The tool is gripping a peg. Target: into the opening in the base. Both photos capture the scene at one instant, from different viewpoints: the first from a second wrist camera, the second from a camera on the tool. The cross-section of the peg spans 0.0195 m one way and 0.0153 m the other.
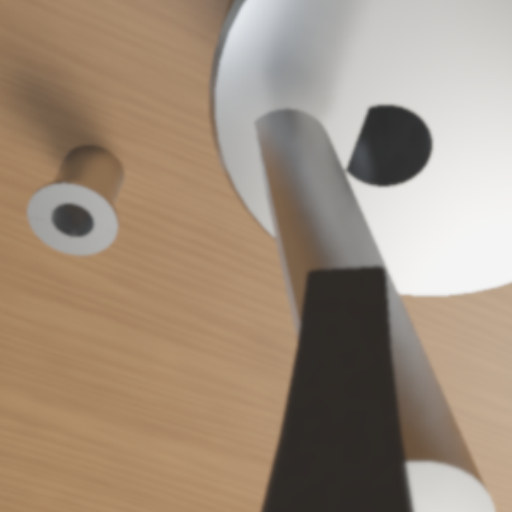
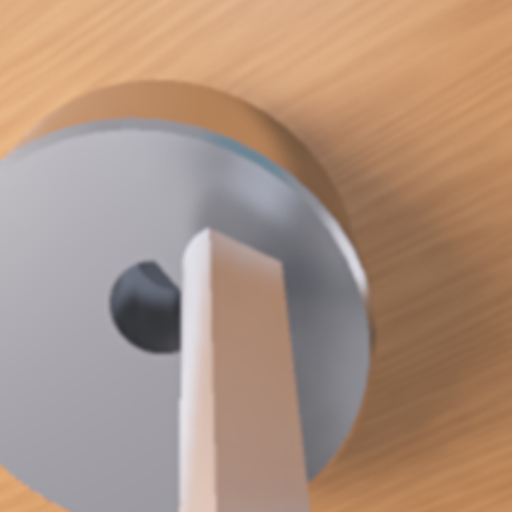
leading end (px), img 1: (286, 153)
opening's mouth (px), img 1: (385, 147)
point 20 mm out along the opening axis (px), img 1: (388, 197)
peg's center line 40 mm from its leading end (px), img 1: (311, 237)
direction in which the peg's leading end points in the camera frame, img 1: [-0.18, -0.45, 0.87]
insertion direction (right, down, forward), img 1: [-0.01, -0.62, 0.78]
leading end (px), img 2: (232, 267)
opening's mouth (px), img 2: (158, 309)
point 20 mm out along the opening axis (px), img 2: (148, 349)
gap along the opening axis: 12.8 mm
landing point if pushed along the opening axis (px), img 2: (234, 245)
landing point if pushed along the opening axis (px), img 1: (289, 123)
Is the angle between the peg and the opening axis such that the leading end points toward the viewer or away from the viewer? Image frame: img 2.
toward
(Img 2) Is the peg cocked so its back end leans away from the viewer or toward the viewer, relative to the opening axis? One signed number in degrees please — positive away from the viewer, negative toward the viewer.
13
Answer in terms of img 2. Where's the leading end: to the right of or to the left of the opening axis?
right
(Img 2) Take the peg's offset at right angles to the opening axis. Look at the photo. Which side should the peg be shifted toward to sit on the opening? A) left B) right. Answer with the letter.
A
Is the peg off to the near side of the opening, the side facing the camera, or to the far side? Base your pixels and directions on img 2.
near
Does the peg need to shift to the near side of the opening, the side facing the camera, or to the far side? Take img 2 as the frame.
far
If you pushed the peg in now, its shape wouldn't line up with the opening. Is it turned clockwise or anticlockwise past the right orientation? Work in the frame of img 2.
It's turned anticlockwise past it.
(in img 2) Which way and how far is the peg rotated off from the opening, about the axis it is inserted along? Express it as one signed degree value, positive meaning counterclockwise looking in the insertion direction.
+22°
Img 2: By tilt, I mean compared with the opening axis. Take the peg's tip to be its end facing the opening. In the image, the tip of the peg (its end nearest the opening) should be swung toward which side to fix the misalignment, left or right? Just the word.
right
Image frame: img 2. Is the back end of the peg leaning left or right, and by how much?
Right, 7°
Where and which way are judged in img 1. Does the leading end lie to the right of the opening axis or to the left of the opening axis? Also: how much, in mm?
left, 21.3 mm
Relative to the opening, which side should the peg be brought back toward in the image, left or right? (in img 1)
Right
